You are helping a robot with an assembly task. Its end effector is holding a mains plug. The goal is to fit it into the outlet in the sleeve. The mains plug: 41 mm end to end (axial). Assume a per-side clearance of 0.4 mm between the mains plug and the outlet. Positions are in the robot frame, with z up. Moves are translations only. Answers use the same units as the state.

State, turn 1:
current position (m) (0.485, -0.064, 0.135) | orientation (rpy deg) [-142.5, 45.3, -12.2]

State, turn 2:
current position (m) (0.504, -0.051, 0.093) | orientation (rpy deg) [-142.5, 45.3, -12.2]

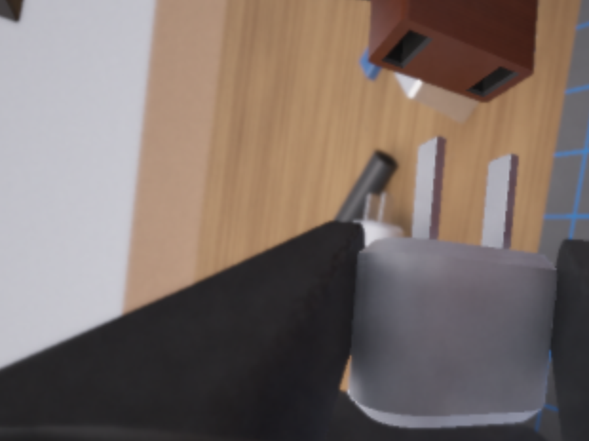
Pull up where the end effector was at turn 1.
(0.485, -0.064, 0.135)
